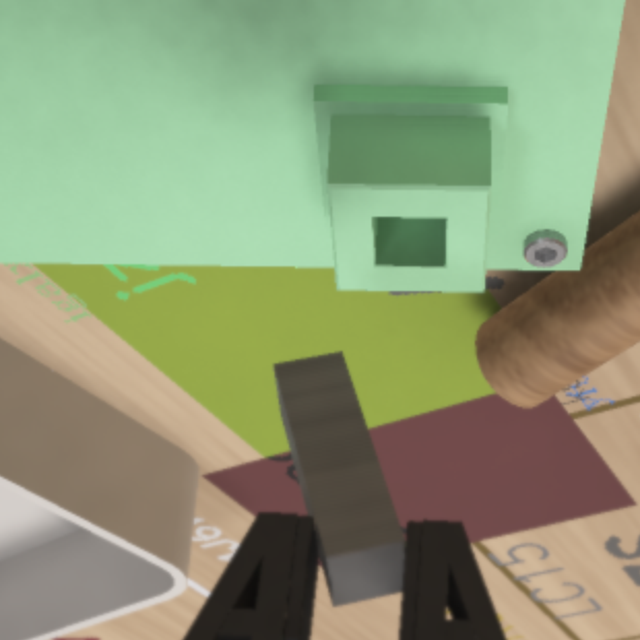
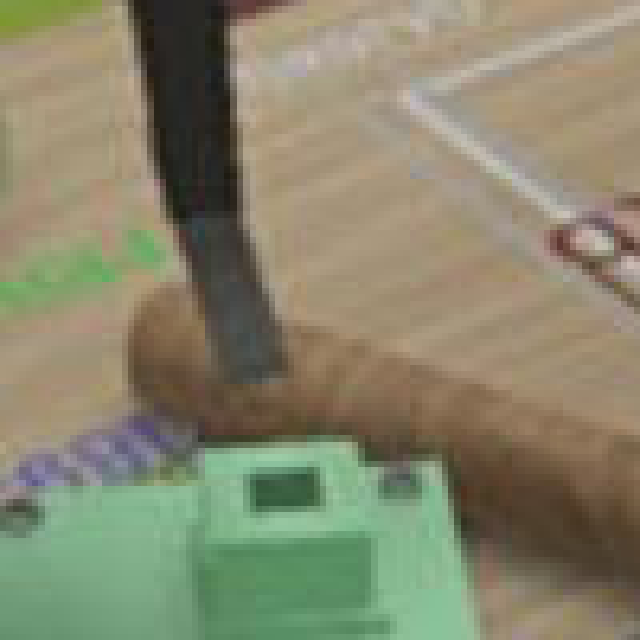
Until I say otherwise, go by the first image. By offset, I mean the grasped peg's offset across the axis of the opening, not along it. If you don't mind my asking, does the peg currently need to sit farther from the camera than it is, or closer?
farther
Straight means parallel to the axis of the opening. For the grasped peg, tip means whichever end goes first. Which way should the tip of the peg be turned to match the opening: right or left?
Right
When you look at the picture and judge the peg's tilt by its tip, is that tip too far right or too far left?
The tip is too far left.
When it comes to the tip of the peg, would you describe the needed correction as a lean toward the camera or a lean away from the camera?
Toward
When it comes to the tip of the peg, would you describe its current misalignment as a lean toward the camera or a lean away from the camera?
Away
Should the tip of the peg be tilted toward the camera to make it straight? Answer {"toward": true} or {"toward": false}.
{"toward": true}
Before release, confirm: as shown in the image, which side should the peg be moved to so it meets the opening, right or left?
Right
